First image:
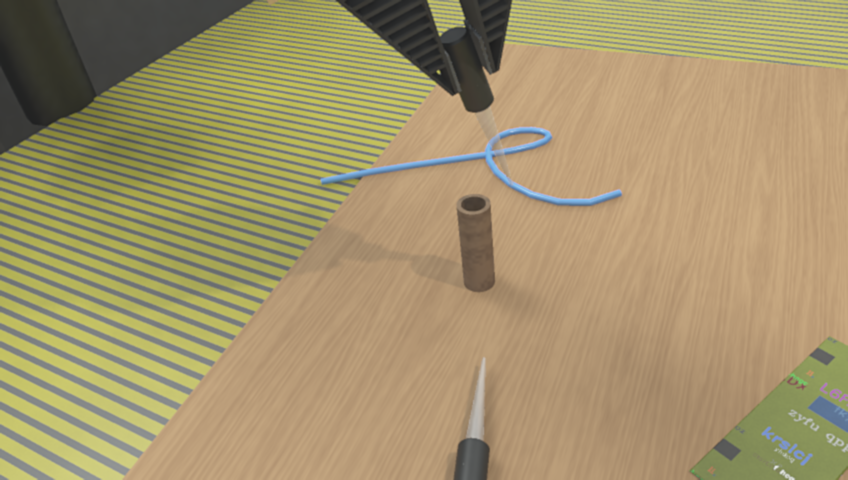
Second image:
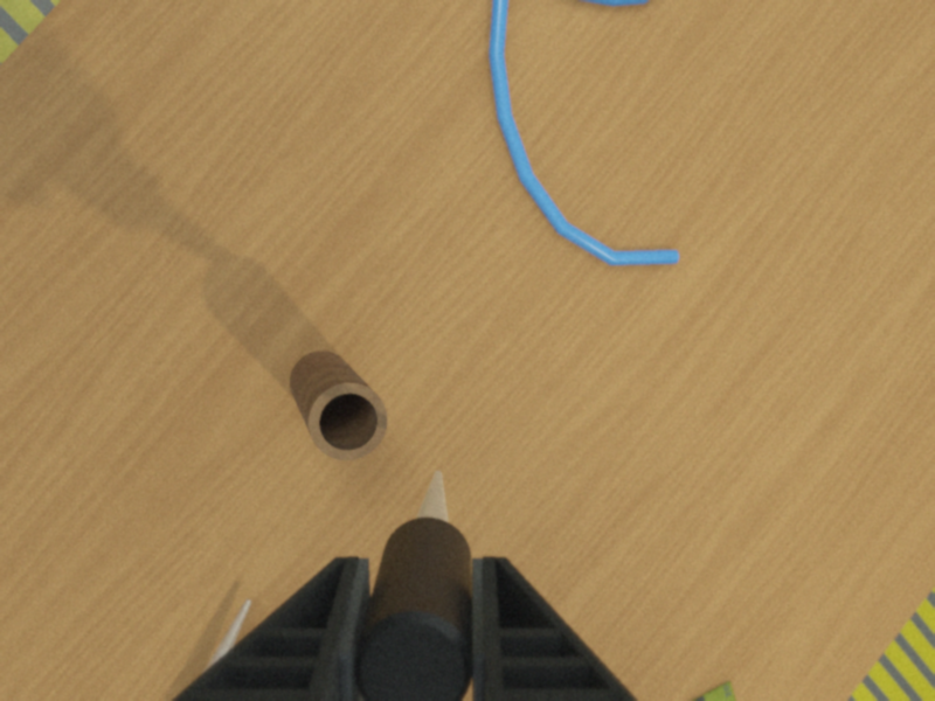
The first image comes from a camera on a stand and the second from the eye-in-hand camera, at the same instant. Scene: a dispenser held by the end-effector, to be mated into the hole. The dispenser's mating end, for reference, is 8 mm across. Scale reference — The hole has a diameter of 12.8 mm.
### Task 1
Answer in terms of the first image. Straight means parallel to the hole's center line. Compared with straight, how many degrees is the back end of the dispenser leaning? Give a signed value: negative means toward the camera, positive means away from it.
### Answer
-5°
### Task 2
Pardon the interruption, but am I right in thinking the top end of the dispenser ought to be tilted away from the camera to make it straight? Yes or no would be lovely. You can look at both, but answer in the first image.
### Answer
Yes
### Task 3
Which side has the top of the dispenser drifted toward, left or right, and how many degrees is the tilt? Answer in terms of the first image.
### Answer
Left, 15°
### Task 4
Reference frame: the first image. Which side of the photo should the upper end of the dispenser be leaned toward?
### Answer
The right.
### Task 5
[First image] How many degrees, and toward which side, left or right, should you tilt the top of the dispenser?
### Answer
15 degrees, right
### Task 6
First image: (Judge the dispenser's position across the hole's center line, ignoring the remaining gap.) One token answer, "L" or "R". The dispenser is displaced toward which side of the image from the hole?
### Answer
R
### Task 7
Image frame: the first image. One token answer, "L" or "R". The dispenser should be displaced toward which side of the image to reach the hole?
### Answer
L
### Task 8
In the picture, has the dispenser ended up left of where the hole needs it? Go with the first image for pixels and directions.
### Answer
No
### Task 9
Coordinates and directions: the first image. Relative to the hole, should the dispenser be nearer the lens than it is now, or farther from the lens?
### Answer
Farther
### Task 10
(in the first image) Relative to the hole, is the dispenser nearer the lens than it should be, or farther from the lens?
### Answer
Nearer
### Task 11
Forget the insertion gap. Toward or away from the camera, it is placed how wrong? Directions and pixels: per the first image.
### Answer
Too much toward the camera
